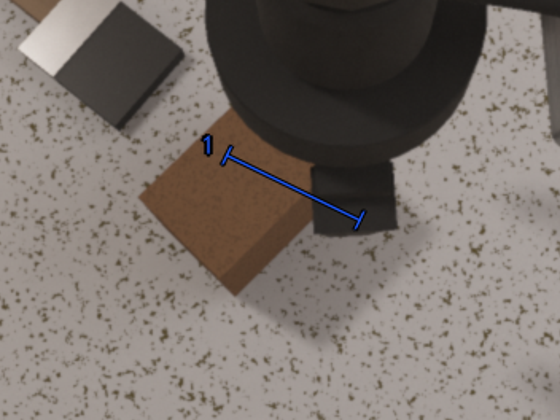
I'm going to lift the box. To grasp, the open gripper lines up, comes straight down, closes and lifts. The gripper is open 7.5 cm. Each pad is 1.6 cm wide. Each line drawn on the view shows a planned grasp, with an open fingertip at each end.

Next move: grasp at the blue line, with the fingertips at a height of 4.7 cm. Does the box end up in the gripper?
No.
